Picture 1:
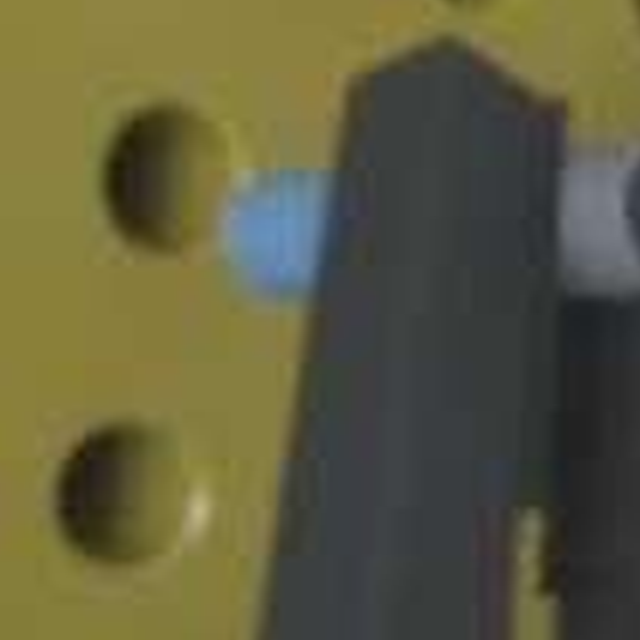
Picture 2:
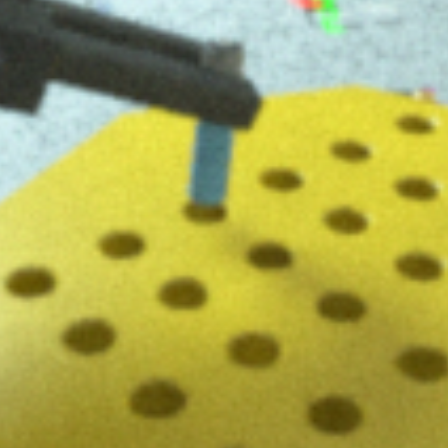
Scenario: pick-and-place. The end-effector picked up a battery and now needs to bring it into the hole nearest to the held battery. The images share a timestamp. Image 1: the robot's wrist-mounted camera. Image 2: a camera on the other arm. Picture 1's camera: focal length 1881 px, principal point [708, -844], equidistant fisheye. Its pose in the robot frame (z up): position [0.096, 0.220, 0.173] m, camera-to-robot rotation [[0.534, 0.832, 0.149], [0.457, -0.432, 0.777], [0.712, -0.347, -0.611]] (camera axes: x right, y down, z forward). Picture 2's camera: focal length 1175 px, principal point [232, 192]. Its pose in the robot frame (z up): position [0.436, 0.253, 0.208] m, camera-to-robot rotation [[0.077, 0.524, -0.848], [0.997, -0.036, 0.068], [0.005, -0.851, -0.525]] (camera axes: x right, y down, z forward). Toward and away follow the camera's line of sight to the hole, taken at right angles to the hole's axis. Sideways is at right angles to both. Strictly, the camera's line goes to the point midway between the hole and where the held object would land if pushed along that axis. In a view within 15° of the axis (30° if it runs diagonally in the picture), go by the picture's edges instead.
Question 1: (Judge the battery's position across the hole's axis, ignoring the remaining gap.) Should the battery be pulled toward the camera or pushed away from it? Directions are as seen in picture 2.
pushed

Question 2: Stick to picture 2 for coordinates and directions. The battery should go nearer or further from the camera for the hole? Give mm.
Further, 6 mm.

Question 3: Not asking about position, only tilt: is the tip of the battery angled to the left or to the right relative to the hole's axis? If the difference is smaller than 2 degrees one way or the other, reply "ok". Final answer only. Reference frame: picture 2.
left

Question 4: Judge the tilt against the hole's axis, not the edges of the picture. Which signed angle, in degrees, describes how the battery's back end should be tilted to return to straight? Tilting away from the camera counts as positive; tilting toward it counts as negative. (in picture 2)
-2°

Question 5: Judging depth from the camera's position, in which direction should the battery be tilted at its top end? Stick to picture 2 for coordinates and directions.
Toward the camera's position
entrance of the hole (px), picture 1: [175, 181]
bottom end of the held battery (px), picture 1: [271, 234]
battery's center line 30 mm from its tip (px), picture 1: [529, 224]
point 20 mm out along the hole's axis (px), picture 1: [311, 201]
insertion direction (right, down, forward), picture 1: [-0.71, 0.35, 0.61]
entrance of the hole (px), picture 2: [206, 210]
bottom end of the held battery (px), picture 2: [207, 195]
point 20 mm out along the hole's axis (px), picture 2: [205, 147]
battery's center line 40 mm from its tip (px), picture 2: [223, 59]
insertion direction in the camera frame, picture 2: [0.00, 0.85, 0.53]
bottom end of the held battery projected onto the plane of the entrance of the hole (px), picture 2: [207, 221]
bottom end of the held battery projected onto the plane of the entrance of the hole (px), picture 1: [218, 225]
